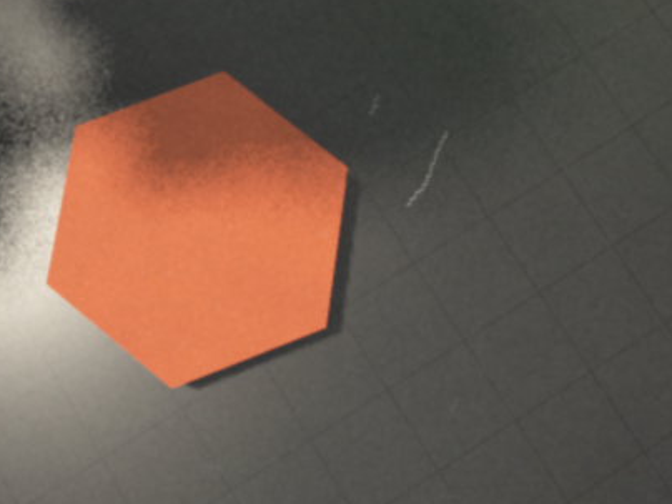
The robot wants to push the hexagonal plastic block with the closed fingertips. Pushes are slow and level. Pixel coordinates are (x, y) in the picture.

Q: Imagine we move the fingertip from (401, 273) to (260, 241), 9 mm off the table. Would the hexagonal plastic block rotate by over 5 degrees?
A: No
